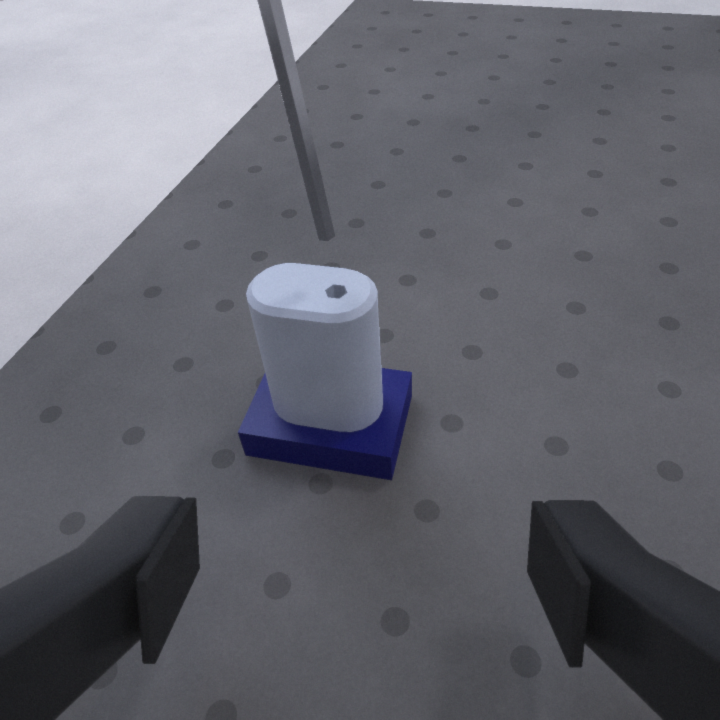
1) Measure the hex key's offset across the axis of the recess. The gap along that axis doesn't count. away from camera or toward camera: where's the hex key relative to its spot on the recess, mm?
away from camera, 2.8 mm
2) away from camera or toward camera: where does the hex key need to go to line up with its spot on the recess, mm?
toward camera, 2.8 mm
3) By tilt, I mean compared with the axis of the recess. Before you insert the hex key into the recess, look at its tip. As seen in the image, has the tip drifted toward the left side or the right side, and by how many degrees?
The right side, 6 degrees
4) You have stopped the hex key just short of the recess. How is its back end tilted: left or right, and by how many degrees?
Left, 6°
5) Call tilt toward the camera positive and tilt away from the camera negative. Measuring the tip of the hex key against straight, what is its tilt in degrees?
-3°
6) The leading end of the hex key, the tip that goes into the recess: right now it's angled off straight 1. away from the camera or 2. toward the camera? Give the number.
1
